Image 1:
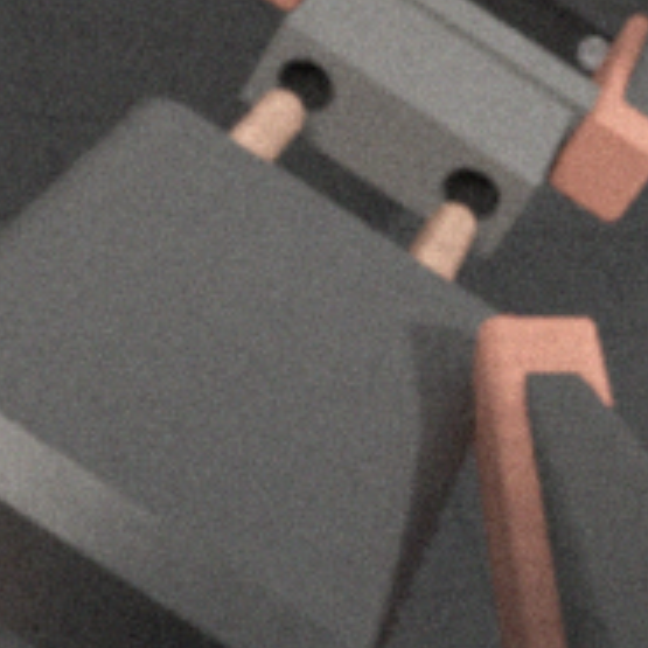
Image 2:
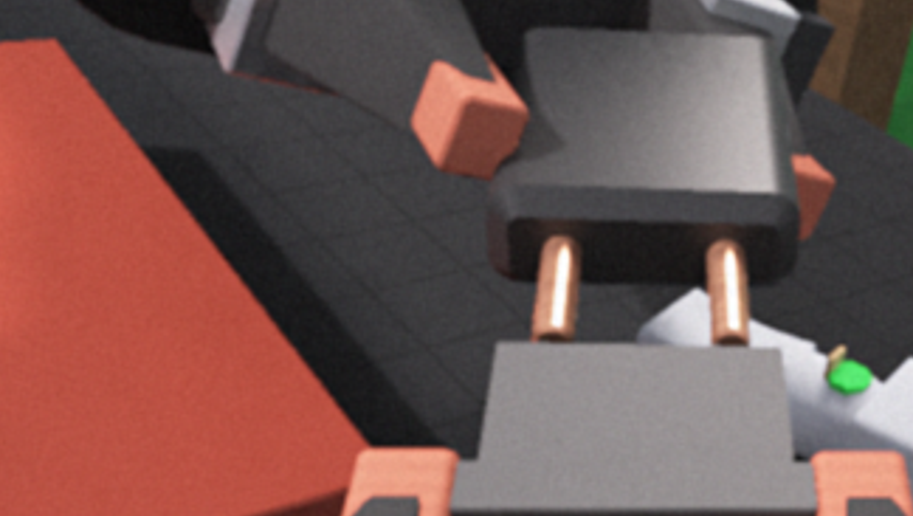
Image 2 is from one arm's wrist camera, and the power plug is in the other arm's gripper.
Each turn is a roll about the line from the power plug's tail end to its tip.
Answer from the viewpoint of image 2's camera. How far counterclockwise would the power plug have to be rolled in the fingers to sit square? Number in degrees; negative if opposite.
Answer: -26
